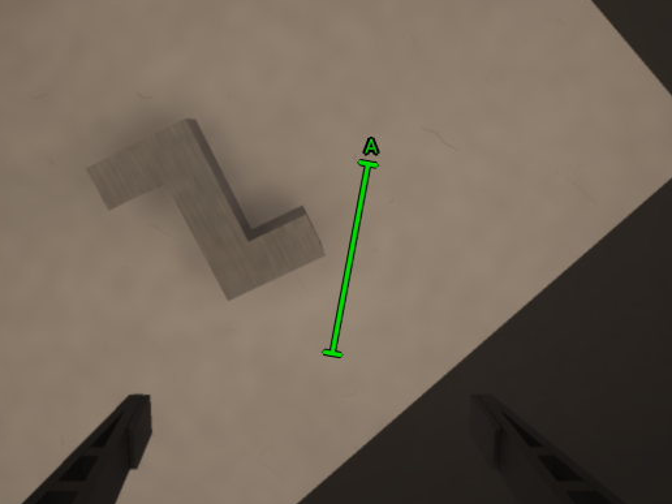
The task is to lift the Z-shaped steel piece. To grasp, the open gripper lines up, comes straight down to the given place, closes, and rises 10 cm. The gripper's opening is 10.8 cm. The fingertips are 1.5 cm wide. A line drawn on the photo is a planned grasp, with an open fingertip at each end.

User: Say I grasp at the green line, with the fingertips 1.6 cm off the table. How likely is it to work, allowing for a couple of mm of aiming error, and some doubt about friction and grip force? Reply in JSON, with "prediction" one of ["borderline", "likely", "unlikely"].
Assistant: {"prediction": "unlikely"}
